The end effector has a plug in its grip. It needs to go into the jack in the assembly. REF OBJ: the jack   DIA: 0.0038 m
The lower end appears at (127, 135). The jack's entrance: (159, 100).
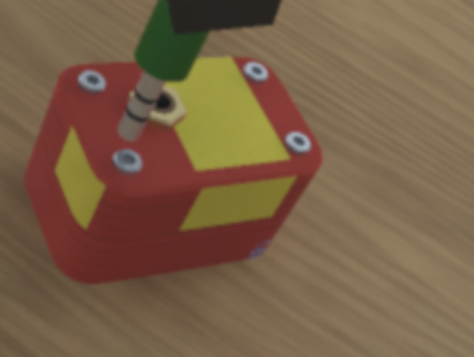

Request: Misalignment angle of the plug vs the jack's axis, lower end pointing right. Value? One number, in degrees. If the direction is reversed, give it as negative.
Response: -1
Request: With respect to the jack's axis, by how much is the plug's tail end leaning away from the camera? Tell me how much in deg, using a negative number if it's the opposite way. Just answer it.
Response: 7
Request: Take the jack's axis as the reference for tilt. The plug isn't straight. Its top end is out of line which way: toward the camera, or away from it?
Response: away
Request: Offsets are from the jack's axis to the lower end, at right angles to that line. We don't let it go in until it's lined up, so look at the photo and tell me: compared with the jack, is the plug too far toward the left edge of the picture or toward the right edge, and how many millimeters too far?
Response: Toward the left edge, 2.4 mm
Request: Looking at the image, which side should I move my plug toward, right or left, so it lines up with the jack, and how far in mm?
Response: Right, 2.4 mm
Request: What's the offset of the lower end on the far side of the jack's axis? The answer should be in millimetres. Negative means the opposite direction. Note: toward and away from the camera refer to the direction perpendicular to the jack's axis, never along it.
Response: -11.7
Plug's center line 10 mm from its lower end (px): (151, 84)
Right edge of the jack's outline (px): (170, 105)
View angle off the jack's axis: 48 degrees
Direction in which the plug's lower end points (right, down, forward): [-0.38, 0.81, 0.44]
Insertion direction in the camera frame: [-0.33, 0.77, 0.55]
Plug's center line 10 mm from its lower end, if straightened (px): (147, 88)
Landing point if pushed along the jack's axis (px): (124, 141)
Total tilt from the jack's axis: 7 degrees
